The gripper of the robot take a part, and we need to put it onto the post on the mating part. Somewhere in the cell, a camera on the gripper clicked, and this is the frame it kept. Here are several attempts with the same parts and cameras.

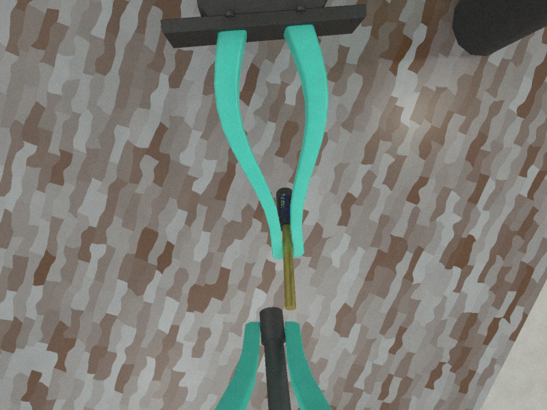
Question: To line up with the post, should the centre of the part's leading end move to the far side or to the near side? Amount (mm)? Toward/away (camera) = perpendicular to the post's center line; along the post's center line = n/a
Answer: Far side, 13.3 mm
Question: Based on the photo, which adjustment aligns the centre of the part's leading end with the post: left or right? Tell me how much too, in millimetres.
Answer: Right, 9.2 mm
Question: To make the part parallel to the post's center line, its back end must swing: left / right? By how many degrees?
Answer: Left, 4.9°
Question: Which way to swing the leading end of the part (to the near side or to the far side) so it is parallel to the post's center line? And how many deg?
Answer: Far side, 0.2°
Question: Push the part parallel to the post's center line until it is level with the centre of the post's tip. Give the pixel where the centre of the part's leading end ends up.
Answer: [270, 296]

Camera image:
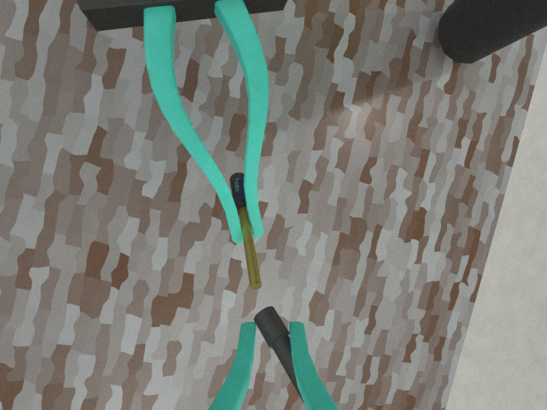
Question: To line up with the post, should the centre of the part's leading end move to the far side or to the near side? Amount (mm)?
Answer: Near side, 0.9 mm
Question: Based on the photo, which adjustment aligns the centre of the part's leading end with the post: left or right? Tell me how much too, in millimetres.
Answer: Left, 1.5 mm
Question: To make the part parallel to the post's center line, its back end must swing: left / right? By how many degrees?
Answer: Left, 20.5°
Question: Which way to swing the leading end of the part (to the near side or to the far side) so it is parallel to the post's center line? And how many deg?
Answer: Far side, 4.5°
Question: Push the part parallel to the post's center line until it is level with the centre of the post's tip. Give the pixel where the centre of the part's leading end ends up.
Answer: [259, 287]

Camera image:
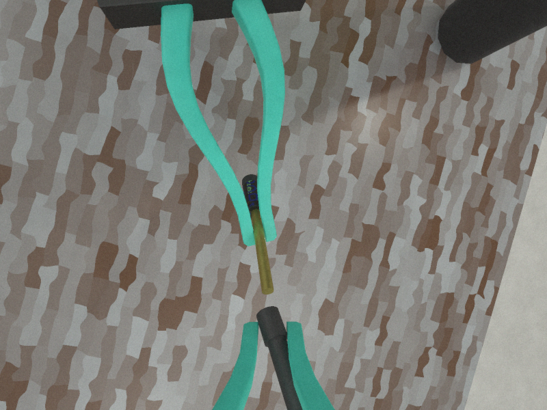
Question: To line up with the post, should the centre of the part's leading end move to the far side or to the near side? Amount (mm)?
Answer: Near side, 4.5 mm
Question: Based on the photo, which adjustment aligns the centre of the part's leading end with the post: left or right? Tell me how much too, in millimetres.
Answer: Right, 1.7 mm
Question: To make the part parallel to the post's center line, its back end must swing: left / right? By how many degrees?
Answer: Left, 9.6°
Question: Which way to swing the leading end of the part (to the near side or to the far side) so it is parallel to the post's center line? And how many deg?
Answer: Far side, 0.9°
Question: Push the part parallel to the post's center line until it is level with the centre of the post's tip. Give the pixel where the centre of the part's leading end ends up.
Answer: [264, 296]

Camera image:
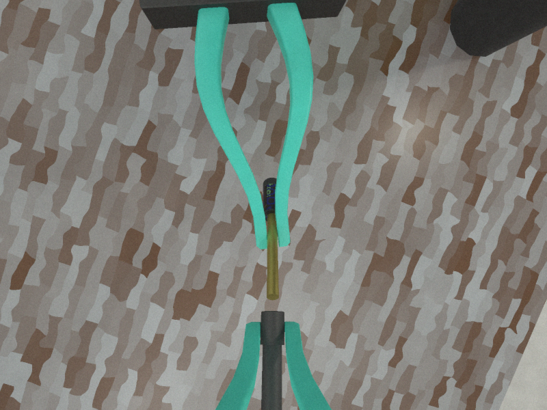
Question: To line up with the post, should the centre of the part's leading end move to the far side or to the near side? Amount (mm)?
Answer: Near side, 1.5 mm
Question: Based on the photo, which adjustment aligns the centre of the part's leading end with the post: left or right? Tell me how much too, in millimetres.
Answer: Right, 0.1 mm
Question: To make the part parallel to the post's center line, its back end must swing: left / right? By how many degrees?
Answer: Right, 1.2°
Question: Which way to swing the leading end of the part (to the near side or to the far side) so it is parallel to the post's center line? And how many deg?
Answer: Far side, 23.0°
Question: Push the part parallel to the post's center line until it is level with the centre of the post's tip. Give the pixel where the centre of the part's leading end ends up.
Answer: [272, 298]
